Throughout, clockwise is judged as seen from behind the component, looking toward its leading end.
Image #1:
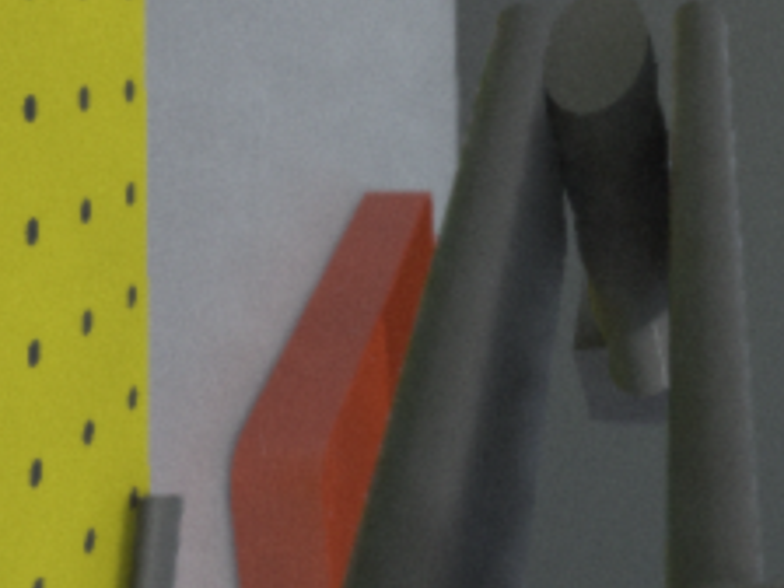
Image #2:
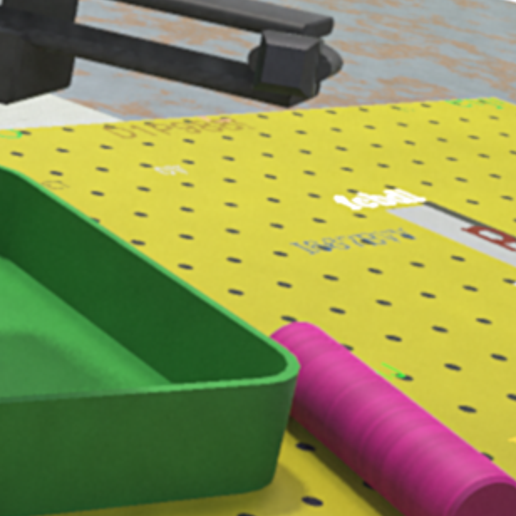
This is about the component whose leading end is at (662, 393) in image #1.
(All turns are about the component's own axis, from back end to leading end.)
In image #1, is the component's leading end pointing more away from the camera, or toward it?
away
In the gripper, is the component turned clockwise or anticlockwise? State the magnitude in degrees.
clockwise, 2°
